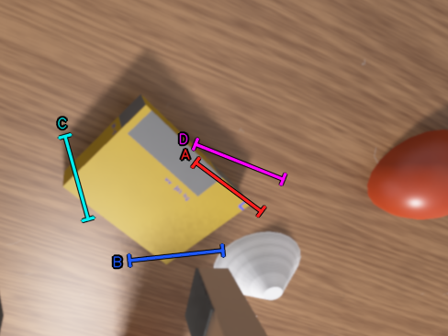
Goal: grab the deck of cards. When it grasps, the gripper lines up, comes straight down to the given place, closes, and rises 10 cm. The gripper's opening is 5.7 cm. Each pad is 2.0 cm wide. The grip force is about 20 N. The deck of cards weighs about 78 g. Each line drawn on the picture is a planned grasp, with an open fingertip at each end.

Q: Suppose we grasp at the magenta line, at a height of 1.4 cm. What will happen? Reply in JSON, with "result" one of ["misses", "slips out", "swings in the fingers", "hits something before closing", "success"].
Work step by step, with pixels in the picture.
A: Open fingertips: (195, 144) and (283, 179)
Way in: a finger hits the deck of cards at (186, 162).
Answer: {"result": "hits something before closing"}
